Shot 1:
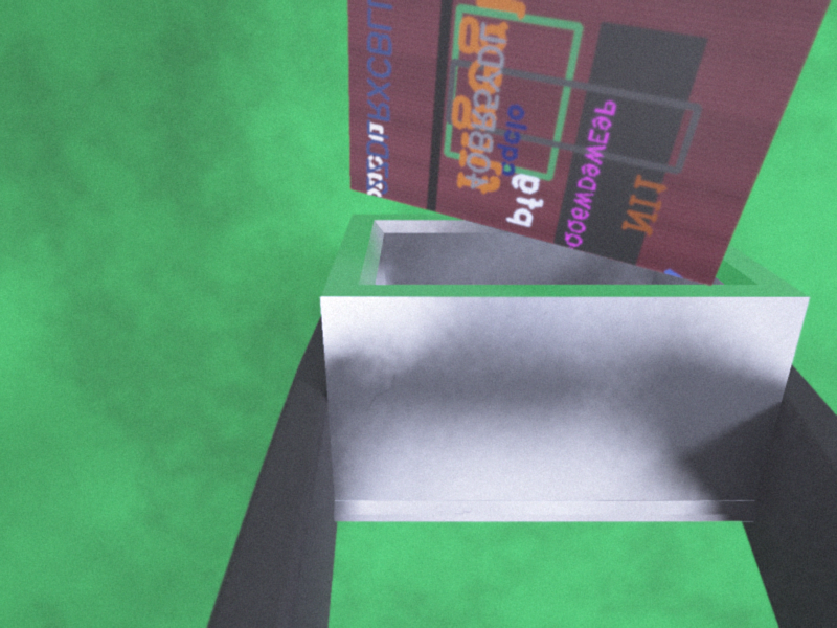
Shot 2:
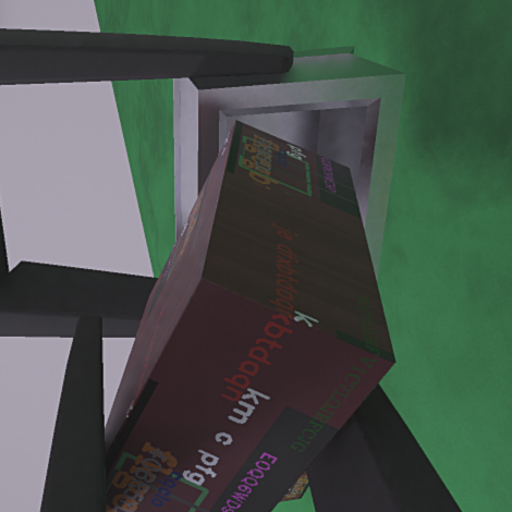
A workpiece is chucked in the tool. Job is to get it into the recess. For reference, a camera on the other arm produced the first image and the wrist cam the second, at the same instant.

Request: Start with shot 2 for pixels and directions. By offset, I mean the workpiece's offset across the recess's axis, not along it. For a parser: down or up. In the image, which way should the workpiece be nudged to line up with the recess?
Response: down
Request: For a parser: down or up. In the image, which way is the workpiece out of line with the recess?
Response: up
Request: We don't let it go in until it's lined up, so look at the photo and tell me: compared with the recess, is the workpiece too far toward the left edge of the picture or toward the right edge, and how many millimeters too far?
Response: Toward the left edge, 14.8 mm
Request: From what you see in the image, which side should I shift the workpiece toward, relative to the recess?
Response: The right
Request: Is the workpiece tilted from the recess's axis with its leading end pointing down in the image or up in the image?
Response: up
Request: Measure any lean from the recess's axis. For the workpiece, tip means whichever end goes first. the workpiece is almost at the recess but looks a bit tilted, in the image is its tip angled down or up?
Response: its tip is angled up.
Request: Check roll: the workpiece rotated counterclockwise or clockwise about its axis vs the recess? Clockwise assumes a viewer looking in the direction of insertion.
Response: clockwise
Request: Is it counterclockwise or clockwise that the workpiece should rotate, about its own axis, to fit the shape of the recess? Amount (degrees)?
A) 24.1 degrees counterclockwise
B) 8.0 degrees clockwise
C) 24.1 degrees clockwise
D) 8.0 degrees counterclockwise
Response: A
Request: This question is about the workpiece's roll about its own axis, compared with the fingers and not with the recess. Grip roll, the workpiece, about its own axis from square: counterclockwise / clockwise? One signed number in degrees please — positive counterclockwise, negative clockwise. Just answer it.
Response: -18.5
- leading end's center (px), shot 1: (541, 194)
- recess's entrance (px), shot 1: (536, 247)
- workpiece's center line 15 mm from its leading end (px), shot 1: (562, 85)
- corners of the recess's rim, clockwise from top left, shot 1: (384, 222), (661, 222), (737, 279), (373, 279)
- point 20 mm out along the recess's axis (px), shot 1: (546, 124)
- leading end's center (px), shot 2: (240, 237)
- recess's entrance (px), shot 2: (290, 225)
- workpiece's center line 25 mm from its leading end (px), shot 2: (232, 294)
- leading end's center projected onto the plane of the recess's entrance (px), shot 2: (229, 218)
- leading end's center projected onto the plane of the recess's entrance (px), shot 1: (534, 277)
